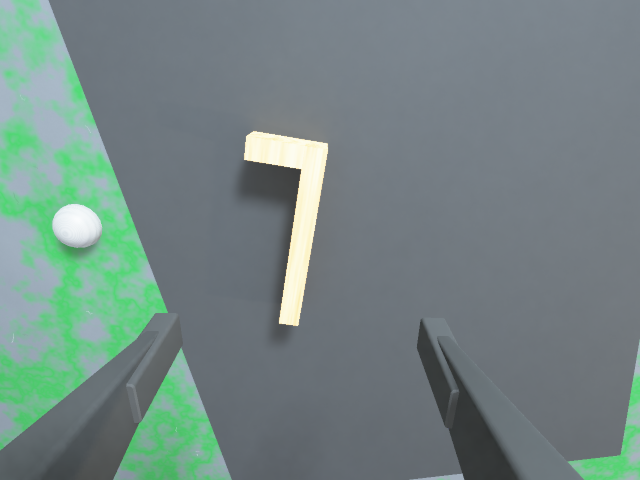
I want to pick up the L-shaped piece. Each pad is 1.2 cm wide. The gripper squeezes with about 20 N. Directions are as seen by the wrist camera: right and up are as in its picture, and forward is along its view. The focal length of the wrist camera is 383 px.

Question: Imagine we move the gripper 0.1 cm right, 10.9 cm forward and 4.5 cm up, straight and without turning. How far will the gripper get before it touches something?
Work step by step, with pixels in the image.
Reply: Path of the gripper's tip: (299, 331) to (309, 226)
Height above the table: 14.4 cm to 2.6 cm
Nothing is in the way.
Answer: All the way

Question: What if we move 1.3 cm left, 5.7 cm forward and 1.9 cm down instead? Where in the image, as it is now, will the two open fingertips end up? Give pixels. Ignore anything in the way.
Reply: (195, 339) and (366, 342)

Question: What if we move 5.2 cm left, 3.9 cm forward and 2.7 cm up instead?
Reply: (103, 255) and (291, 258)

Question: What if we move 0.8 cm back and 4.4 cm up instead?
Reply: (173, 214) and (424, 219)

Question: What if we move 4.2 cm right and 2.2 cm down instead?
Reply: (289, 386) and (526, 391)
